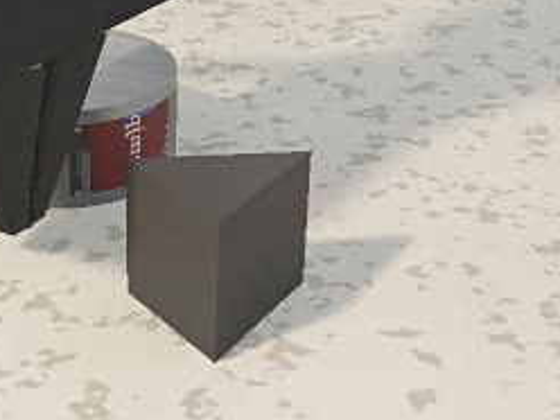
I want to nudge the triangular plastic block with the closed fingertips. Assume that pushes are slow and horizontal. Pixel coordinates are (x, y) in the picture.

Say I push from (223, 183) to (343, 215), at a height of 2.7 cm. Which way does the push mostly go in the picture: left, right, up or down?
right

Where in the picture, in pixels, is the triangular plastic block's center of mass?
(217, 245)

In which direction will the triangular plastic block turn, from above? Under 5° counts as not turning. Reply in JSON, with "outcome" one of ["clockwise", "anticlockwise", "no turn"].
{"outcome": "clockwise"}
